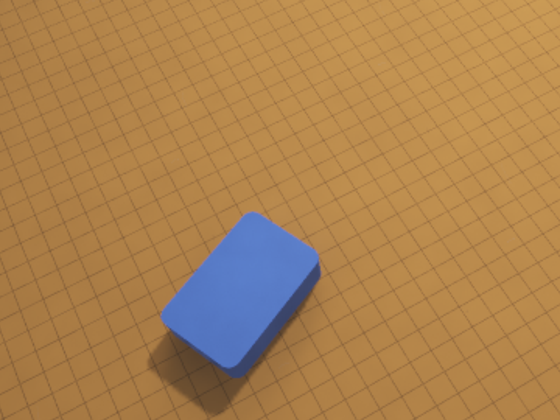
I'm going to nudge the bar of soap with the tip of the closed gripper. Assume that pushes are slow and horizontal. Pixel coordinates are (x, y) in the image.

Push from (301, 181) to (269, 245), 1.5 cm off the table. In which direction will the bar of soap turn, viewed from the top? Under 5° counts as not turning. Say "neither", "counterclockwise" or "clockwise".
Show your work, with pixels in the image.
In the image, it goes mostly down.
The center of mass is at (244, 293).
The push's line passes through the center of mass.
Pushing down, through the center of mass, slides it with almost no turn.
Answer: neither
